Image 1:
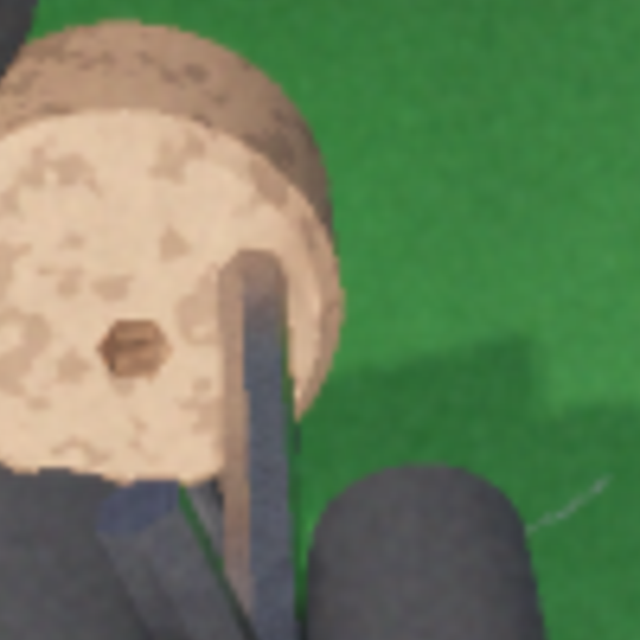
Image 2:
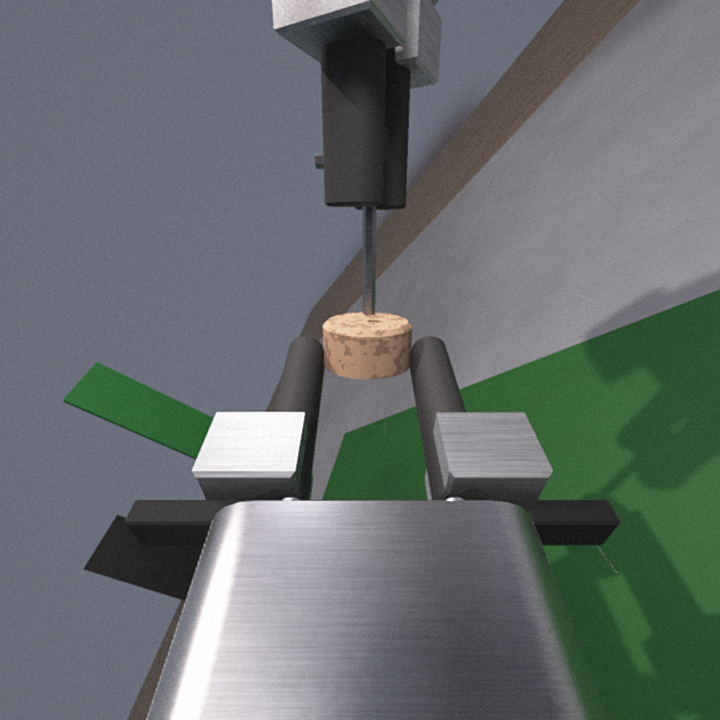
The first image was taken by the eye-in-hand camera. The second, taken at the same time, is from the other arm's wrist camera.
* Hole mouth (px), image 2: [374, 320]
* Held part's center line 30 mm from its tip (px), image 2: [369, 230]
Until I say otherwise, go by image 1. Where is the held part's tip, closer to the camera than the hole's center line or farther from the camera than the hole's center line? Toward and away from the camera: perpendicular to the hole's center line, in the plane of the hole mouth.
Closer
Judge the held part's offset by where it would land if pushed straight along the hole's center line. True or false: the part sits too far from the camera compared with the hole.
False
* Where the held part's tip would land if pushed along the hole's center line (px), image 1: [252, 272]
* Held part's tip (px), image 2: [368, 314]
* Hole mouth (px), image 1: [135, 351]
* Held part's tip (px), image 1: [252, 273]
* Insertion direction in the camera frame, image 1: [0.00, -0.60, 0.80]
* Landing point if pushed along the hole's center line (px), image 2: [368, 314]
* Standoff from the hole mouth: 0.2 mm
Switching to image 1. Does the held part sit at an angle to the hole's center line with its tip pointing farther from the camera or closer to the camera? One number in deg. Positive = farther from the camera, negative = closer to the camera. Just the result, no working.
0
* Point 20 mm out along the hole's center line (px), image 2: [375, 262]
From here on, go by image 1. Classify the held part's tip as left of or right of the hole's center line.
Right
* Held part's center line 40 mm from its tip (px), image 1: [267, 625]
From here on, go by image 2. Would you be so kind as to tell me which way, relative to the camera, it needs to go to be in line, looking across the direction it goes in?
Toward the camera
